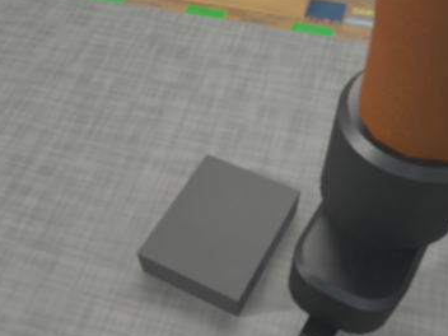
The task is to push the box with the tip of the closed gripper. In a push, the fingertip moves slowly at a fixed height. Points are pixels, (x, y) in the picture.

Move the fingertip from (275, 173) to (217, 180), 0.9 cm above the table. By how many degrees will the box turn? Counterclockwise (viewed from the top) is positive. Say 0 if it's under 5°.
21
